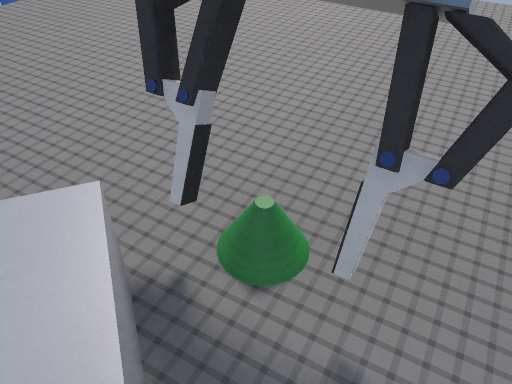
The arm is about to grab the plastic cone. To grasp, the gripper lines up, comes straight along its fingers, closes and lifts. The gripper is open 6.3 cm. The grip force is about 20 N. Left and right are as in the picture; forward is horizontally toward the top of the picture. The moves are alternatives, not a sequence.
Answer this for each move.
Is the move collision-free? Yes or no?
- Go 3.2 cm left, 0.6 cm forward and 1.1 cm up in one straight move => Yes
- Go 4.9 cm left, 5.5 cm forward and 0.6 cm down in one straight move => No
